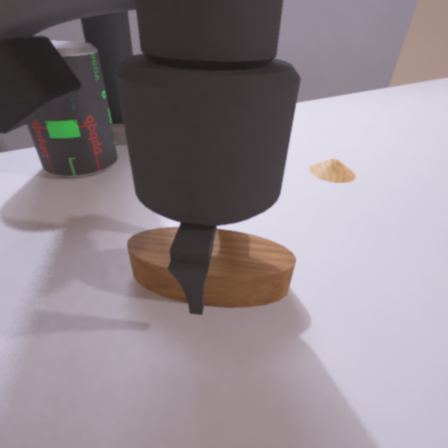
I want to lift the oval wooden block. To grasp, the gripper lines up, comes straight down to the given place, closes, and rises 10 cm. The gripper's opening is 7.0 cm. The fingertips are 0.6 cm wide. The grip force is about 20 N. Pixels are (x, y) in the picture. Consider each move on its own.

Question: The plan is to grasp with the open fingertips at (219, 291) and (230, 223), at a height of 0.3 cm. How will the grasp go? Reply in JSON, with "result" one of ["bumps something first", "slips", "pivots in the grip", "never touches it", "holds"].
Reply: {"result": "bumps something first"}

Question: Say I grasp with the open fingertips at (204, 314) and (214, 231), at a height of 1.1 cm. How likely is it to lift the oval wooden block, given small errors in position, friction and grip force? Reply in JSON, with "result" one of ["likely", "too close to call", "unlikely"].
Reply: {"result": "likely"}

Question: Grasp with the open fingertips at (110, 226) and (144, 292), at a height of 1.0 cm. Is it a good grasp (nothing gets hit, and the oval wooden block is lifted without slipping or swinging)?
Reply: No.

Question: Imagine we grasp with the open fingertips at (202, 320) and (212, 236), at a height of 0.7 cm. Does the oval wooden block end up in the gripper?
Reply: Yes

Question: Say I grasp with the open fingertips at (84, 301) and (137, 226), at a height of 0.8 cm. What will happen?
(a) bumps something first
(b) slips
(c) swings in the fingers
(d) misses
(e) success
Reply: d

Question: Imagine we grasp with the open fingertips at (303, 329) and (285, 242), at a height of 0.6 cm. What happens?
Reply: A finger catches its edge, and pushes it aside.
